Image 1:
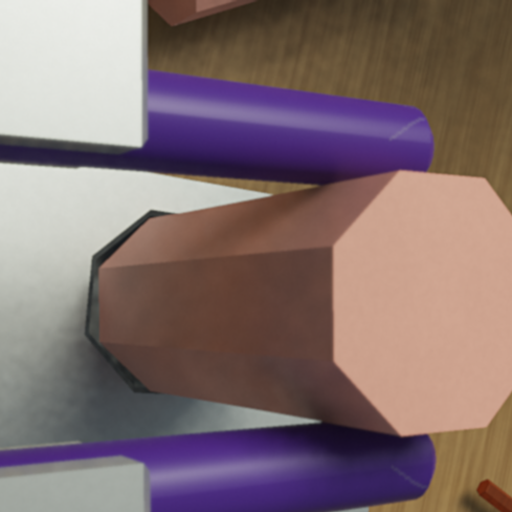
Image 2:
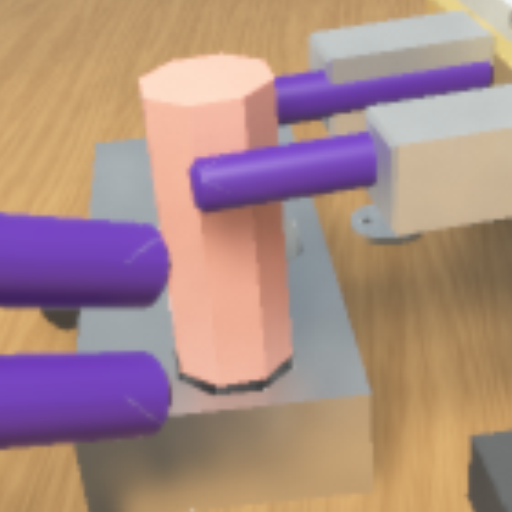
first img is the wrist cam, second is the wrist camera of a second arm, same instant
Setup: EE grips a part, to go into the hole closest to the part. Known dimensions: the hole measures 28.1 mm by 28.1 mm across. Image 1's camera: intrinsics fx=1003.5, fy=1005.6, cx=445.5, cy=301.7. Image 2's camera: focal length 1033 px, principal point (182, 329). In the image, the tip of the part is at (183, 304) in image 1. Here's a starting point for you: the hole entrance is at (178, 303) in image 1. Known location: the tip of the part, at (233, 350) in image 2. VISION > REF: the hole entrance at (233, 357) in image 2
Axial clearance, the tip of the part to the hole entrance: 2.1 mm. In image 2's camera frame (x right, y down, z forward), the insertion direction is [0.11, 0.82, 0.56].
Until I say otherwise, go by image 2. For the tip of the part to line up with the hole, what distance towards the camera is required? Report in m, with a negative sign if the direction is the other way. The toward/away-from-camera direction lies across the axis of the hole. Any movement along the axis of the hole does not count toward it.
0.0001
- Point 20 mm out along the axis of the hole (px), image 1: (230, 303)
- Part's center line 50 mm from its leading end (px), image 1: (341, 303)
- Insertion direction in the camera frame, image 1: [-0.60, 0.00, 0.80]
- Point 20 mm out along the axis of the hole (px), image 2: (227, 290)
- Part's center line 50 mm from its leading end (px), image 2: (214, 170)
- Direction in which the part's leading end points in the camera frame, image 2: [0.11, 0.82, 0.56]
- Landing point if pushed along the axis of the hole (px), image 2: (233, 356)
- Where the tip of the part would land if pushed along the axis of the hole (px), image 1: (178, 304)
